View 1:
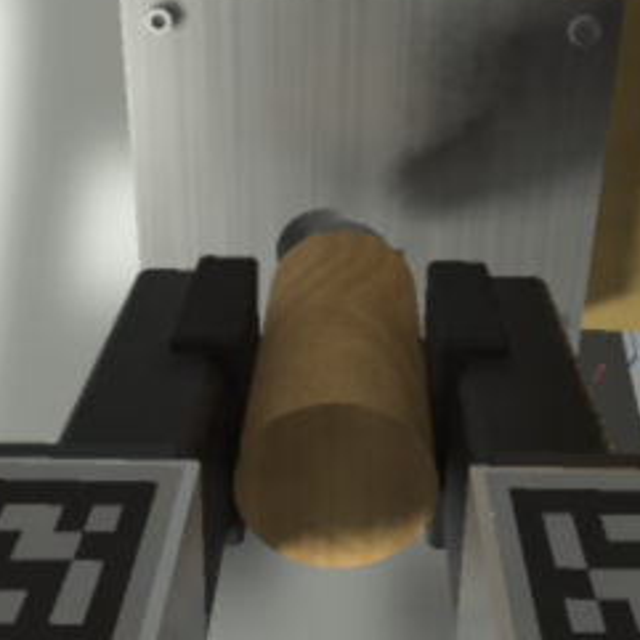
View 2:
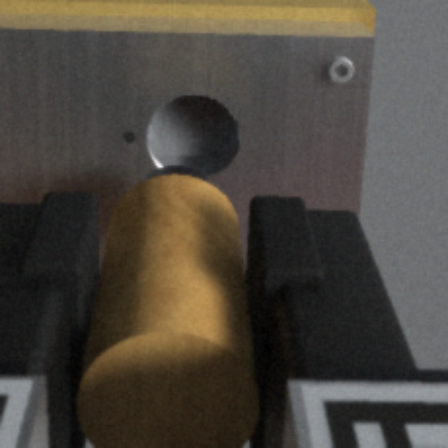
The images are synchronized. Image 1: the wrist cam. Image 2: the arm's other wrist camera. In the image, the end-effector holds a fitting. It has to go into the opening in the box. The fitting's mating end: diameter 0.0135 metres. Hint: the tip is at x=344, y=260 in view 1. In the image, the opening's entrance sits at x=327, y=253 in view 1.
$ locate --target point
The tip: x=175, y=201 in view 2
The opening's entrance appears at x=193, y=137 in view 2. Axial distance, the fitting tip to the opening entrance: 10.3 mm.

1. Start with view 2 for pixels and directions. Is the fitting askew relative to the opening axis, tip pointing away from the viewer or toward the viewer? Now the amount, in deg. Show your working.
If it were straight, the fitting would be seen about 31° from end-on
It's seen about 33° from end-on
Its tail end leans 33 - 31 = 2° away from the viewer, so its tip points toward the viewer
Answer: Toward, 2 degrees
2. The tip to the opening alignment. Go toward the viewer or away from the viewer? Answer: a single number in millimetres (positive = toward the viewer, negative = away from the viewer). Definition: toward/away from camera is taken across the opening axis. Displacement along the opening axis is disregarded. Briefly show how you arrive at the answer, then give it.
View 2: tip at x=175, y=201, opening at x=193, y=137
View 1: tip at x=344, y=260, opening at x=327, y=253
Let g be the gap along the axis, d the offset away from view 2's camera, and s the offset to the right in view 2
s ≈ -2.8 mm
In view 2 it looks 9.7 mm out along the axis: 0.43 g + 0.9 d + 0.02 s = 9.7
In view 1 it looks 0.9 mm out along the axis: 0.57 g - 0.82 d + 0.05 s = 0.9
Solving: g = 10.3 mm, d = 5.9 mm
Answer: 5.9
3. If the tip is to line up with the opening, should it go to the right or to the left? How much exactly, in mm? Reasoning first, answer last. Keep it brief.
Tip at x=175, y=201, opening at x=193, y=137
Gap along the axis ≈ 10.3 mm
Pushed straight in, it lands at x=176, y=169
Its miss has a component of 16.5 px to the left
Scale that way ≈ 5.87 px/mm
Offset = 16.5 / 5.87 = 2.8 mm
Answer: Right, 2.8 mm
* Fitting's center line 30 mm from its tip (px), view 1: x=338, y=425
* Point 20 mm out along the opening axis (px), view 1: x=320, y=344
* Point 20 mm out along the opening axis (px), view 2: x=194, y=200
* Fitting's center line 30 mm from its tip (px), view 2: x=170, y=350
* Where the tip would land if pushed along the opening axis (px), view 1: x=345, y=220
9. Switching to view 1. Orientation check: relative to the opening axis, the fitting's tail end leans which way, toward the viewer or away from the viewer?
Toward
